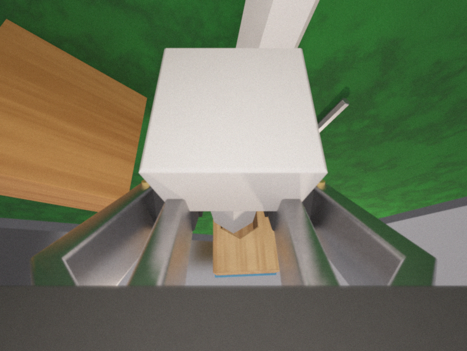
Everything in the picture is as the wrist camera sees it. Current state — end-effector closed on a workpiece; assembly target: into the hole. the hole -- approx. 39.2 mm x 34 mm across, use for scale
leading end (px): x=233, y=211
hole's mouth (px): x=239, y=216
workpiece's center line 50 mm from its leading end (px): x=233, y=190
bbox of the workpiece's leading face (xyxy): [214, 192, 252, 232]
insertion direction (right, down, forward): [-0.01, 0.45, 0.89]
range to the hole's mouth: 20.7 cm
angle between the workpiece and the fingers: 46 degrees
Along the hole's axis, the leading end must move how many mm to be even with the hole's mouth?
Unclear at this size: roughly 11 to 33 mm. A closer look would help.
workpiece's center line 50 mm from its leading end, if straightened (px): x=234, y=188
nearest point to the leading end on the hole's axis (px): x=239, y=210
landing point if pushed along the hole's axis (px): x=233, y=217
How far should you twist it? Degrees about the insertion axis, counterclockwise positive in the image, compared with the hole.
+2
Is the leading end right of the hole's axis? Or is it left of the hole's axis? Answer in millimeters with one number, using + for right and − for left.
-5
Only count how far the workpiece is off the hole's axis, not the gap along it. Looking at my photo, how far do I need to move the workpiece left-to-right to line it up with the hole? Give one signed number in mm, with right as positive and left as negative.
+5 mm
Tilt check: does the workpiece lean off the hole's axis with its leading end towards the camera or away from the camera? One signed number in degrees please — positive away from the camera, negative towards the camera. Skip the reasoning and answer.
1
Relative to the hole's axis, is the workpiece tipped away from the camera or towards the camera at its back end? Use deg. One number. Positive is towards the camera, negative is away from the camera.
1
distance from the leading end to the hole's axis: 5 mm
